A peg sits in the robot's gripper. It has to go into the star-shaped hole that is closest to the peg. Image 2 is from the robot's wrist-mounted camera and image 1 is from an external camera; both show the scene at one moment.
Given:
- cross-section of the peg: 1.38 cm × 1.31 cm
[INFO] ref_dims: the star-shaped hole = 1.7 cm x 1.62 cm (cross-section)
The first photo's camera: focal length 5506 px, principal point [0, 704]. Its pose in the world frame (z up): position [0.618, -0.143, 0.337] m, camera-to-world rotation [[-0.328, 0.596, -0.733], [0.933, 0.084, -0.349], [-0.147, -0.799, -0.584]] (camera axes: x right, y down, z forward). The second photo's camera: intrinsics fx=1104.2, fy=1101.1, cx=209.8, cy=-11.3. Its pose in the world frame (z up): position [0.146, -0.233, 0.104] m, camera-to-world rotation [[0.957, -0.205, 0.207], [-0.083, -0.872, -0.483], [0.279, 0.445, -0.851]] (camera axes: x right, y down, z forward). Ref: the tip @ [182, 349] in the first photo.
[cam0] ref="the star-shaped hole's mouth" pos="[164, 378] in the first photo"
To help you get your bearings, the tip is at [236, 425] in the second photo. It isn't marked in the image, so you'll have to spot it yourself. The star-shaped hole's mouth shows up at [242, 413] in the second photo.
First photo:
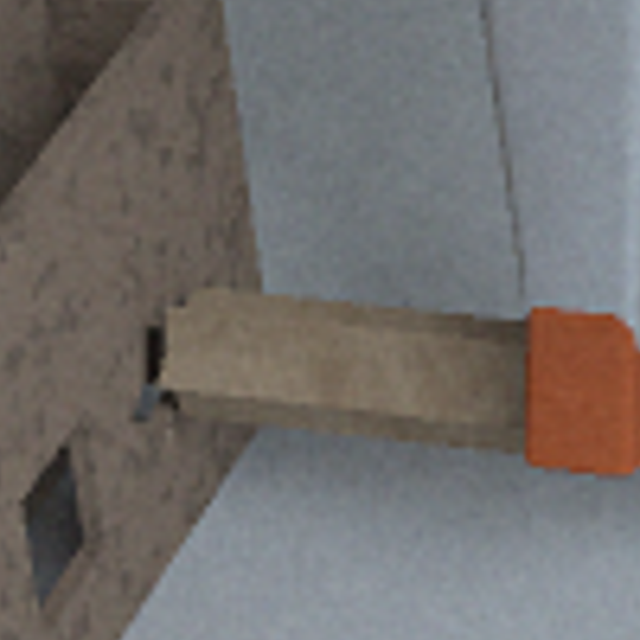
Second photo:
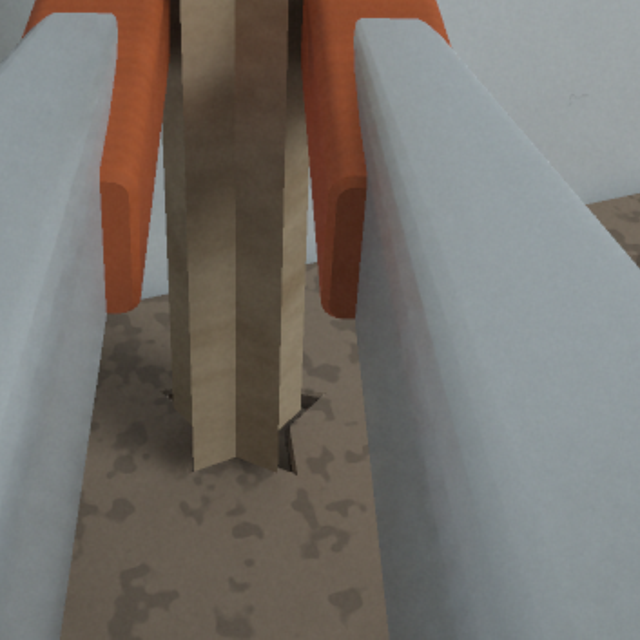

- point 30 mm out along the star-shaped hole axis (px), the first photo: [430, 408]
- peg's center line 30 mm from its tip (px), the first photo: [449, 379]
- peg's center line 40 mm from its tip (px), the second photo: [235, 113]
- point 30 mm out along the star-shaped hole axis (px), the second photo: [243, 196]
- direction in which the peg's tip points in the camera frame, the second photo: [0.01, 0.88, 0.47]
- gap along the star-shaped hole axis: 1.8 mm
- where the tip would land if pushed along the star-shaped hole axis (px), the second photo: [236, 436]
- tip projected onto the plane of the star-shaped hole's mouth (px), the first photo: [166, 348]
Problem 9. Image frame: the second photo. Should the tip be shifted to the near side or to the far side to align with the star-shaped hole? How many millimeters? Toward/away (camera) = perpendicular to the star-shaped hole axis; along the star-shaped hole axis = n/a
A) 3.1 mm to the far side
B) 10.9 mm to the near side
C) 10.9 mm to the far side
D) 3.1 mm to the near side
A
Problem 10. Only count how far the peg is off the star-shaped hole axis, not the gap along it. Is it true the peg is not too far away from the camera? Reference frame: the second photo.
Yes
